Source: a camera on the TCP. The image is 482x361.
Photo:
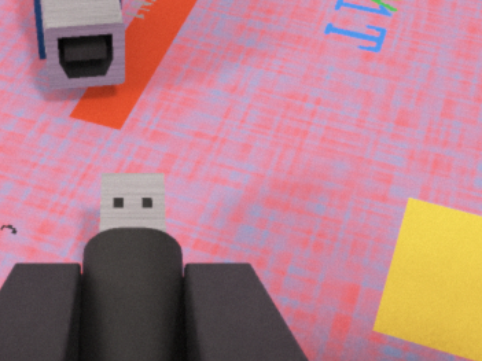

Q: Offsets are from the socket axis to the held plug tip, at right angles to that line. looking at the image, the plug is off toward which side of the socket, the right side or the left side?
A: the right side
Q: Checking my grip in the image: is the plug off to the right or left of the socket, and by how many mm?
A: Right, 3.4 mm
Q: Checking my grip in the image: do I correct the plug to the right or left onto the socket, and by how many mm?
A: Left, 3.4 mm
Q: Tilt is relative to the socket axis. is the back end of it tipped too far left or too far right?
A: left
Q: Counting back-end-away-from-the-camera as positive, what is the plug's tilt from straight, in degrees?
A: -2 degrees
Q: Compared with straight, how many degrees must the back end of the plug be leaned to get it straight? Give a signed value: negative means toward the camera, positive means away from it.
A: +2°
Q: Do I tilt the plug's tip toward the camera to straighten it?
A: Yes.
